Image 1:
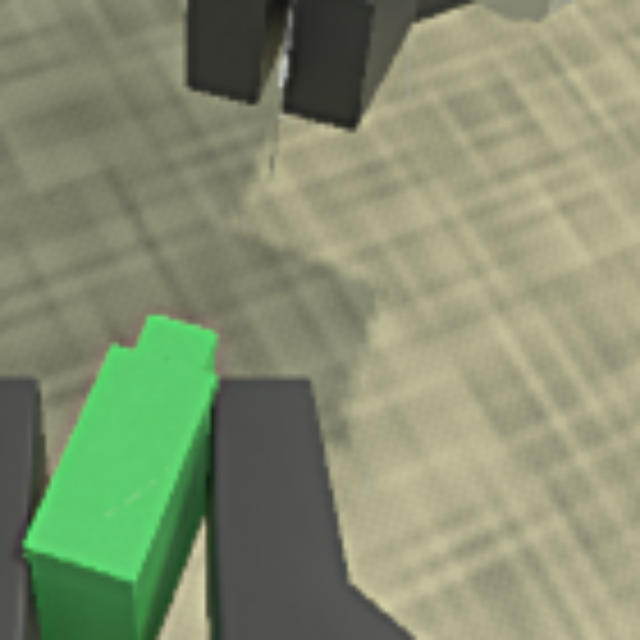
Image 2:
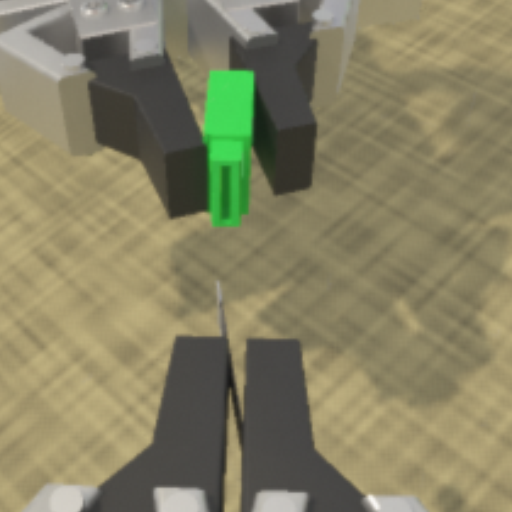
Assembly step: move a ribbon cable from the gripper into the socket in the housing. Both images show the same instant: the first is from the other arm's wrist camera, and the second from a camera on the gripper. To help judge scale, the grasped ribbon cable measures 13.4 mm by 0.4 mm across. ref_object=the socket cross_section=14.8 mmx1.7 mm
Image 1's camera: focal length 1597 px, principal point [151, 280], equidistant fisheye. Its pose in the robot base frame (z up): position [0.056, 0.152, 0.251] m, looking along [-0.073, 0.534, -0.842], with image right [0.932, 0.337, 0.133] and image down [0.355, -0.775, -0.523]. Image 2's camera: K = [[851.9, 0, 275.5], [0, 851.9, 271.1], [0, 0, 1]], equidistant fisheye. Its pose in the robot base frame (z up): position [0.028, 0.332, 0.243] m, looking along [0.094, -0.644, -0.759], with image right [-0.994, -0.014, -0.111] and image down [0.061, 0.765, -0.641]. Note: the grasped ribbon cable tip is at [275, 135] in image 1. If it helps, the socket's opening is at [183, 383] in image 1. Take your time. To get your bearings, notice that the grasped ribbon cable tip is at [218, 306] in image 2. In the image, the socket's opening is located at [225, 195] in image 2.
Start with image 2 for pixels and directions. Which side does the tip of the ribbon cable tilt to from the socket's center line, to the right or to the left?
Left

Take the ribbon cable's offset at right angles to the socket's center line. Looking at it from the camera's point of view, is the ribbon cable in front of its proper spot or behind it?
front

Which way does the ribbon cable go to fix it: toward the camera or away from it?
Away from the camera, 3 mm.
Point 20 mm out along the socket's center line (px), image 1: [252, 211]
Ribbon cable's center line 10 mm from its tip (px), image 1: [285, 60]
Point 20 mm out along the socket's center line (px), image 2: [220, 279]
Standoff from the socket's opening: 28 mm
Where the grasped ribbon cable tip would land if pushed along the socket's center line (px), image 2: [226, 186]
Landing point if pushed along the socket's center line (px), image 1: [181, 366]
